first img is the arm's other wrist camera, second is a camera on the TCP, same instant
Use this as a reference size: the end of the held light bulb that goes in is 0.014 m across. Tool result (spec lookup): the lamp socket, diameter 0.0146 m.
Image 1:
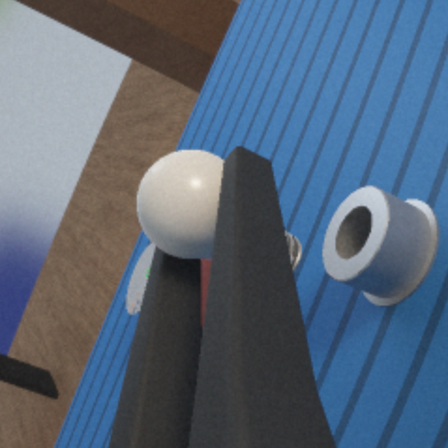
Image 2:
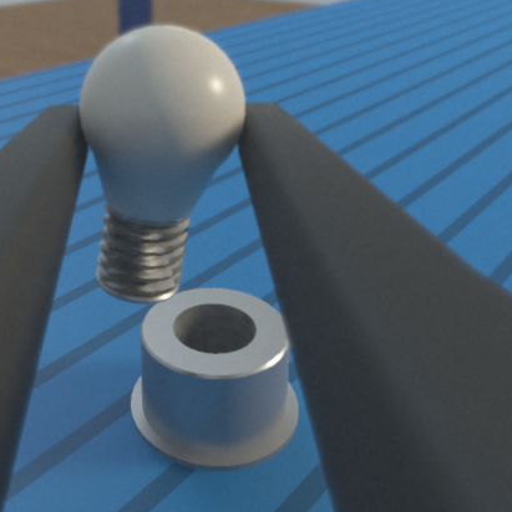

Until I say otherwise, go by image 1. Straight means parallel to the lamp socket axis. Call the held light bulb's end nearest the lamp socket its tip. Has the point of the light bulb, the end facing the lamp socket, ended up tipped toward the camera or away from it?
Away from it
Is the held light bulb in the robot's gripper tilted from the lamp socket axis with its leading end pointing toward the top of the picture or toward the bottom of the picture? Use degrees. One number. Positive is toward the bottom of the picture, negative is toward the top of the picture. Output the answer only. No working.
8
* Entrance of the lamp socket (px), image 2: (214, 327)
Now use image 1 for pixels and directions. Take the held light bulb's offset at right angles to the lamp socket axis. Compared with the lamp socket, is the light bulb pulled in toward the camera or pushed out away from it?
Pushed out
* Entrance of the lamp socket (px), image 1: (353, 232)
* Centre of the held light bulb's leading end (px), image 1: (283, 262)
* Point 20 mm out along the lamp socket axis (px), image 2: (215, 223)
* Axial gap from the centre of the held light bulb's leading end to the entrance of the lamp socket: 12.7 mm
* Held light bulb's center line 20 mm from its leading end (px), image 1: (223, 224)
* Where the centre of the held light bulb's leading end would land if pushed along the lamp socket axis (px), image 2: (139, 351)
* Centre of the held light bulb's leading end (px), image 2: (137, 283)
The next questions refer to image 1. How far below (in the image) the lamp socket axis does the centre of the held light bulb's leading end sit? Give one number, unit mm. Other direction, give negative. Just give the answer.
13.9
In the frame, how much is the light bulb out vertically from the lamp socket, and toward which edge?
13.9 mm, toward the bottom edge
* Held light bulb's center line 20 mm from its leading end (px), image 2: (153, 166)
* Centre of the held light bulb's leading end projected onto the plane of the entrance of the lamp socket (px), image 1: (323, 278)
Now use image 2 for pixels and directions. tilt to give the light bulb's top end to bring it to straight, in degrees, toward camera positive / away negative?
+3°
